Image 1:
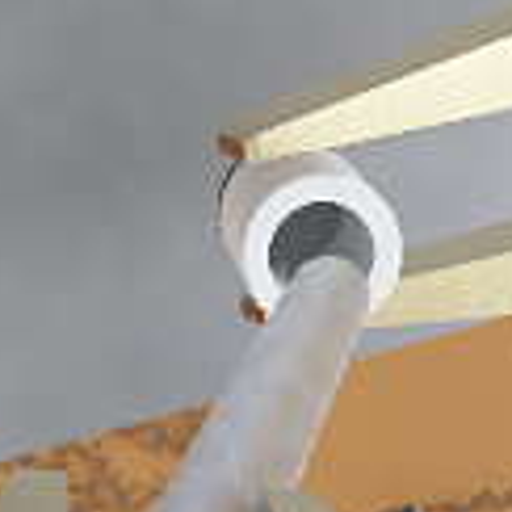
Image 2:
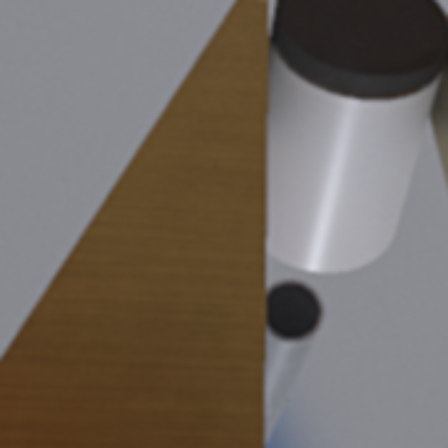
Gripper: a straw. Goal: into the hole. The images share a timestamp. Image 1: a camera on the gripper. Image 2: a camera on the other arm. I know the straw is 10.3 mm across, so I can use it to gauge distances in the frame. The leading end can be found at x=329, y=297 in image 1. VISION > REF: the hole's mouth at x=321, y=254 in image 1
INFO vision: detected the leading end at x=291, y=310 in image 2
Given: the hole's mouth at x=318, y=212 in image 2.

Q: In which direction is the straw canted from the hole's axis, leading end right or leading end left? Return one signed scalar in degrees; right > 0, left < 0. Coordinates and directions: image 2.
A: 4

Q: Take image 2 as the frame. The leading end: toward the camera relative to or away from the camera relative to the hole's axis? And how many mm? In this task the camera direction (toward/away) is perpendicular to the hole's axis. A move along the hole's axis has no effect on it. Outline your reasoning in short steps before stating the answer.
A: Image 2: leading end at x=291, y=310, hole at x=318, y=212
Image 1: leading end at x=329, y=297, hole at x=321, y=254
Let g be the gap along the axis, d the offset away from image 2's camera, and s the offset to the right in image 2
s ≈ -0.7 mm
In image 2 it looks 15.3 mm out along the axis: 0.69 g - 0.72 d = 15.3
In image 1 it looks -2.2 mm across the axis (right is positive): -0.96 d - 0.29 s = -2.2
Solving: g = 24.8 mm, d = 2.5 mm
Answer: Away, 2.5 mm

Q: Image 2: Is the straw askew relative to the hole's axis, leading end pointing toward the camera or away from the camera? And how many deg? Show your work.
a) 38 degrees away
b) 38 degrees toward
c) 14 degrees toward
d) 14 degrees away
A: Leading end at x=291, y=310
20 mm back along its center line: x=272, y=358
If it were straight, that would be at x=273, y=387
The difference has a component of 25.8 px away from the camera
At about 5.18 px/mm, that's 25.8 / 5.18 = 5.0 mm
Its rear end leans asin(5.0 / 20) = 14° that way, so its leading end points toward the camera
Answer: c
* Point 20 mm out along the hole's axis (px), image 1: x=344, y=287
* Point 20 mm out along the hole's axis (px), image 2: x=297, y=303
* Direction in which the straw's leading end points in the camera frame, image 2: [0.23, -0.61, -0.76]
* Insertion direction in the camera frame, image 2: [0.20, -0.79, -0.58]
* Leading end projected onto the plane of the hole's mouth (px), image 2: x=317, y=198
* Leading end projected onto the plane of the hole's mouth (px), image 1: x=302, y=256

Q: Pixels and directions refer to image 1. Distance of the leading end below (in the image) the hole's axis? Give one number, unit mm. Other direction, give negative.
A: 0.1
